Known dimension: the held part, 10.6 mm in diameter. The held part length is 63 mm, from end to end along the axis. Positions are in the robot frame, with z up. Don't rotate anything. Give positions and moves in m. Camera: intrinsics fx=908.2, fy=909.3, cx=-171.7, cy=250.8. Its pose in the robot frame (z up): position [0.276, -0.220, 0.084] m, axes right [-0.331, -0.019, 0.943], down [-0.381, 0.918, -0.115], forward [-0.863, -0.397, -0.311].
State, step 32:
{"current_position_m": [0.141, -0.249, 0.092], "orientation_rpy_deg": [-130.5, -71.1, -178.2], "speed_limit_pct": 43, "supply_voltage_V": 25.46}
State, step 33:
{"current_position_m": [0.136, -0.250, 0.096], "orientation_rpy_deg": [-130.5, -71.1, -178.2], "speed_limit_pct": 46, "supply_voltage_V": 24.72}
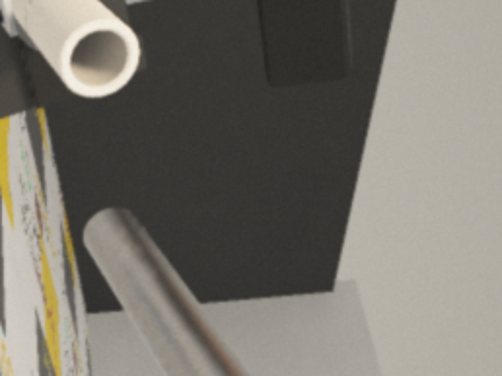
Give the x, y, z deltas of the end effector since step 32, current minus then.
[-0.005, -0.001, 0.004]
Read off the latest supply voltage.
24.72 V
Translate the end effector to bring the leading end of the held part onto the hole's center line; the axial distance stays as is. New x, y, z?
[0.160, -0.268, 0.100]
